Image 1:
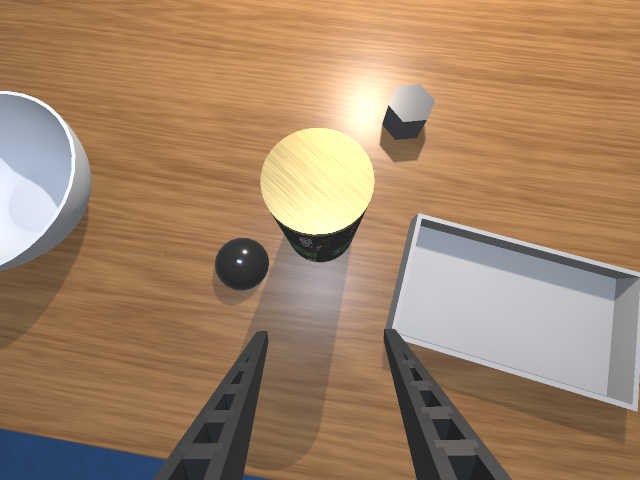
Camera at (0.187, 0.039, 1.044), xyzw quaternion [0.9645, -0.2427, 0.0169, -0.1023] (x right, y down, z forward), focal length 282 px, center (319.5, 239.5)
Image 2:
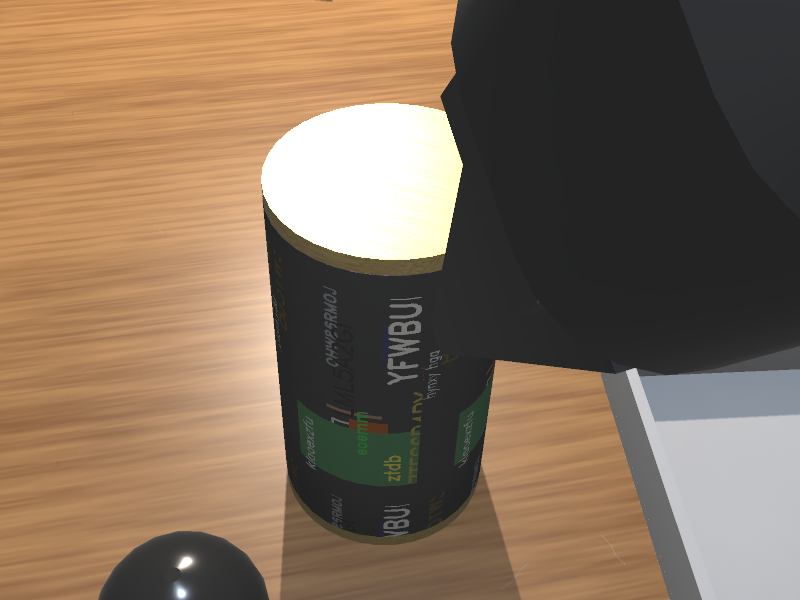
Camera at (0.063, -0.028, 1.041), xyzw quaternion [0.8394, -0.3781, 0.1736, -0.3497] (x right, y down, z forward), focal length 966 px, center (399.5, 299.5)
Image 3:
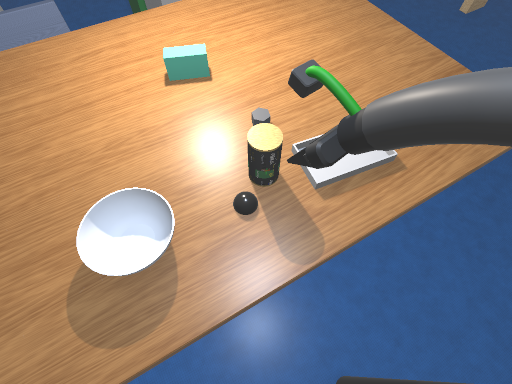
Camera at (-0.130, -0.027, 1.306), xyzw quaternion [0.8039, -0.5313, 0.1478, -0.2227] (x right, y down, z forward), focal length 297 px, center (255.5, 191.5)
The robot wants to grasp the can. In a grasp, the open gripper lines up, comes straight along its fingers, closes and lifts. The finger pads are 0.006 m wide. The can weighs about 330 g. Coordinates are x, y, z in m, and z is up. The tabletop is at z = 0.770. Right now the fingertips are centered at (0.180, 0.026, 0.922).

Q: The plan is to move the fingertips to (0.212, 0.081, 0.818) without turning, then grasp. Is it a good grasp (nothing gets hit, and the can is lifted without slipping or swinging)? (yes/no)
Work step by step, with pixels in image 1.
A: Open fingertips: (298, 239) and (357, 238)
Their height above the table: 0.048 m
Way in: a finger hits the can at (296, 245).
Answer: no

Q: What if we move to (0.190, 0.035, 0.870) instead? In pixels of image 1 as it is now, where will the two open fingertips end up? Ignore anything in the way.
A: (294, 304) and (373, 302)

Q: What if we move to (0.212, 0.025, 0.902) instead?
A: (334, 302) and (431, 300)

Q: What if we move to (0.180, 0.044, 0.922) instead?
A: (250, 299) and (363, 296)

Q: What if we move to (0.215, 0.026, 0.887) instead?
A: (336, 297) and (424, 295)
